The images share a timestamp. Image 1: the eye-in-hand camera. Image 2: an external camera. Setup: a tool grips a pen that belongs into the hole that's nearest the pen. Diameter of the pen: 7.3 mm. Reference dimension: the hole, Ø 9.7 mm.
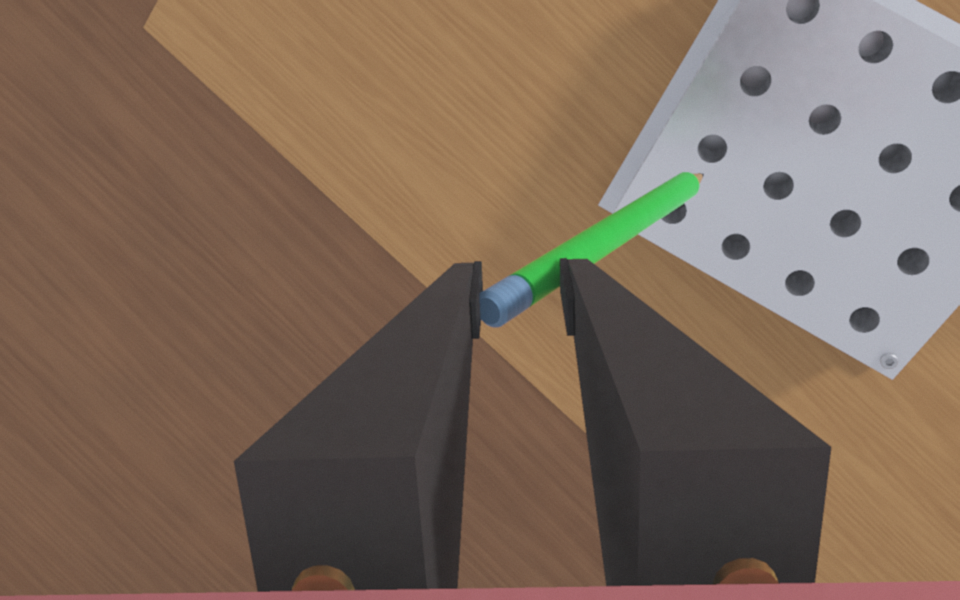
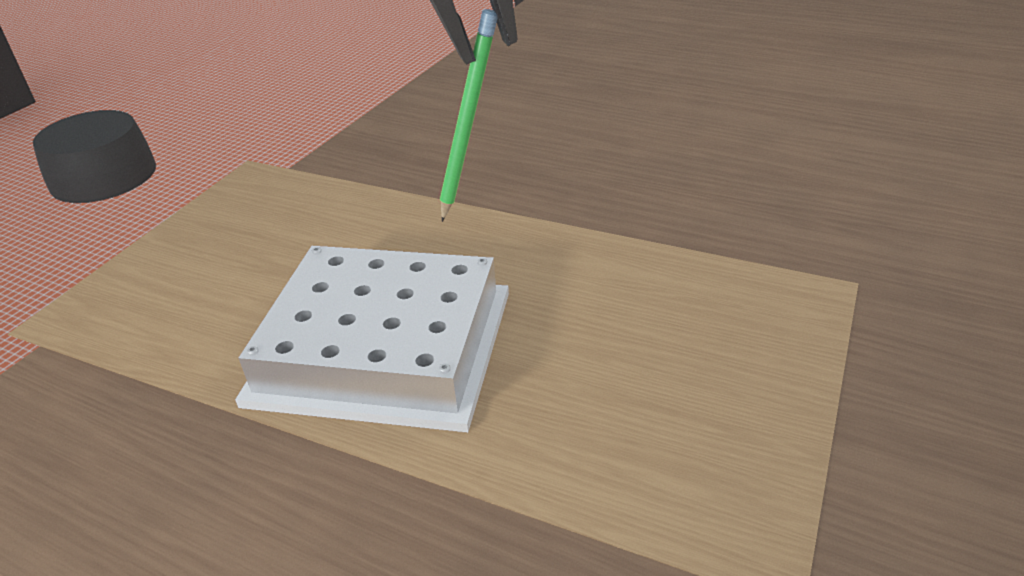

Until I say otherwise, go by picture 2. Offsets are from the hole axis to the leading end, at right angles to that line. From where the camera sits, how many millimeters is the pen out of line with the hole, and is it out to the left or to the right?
1.7 mm, to the right
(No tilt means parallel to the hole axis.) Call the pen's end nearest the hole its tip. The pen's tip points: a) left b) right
a
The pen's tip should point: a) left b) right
b
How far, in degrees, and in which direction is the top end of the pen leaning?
18° to the right
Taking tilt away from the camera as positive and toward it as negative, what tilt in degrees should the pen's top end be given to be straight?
-5°
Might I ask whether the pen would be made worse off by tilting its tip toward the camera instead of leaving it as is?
Yes
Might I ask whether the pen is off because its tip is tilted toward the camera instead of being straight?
Yes
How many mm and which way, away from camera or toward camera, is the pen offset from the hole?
3.5 mm toward the camera.
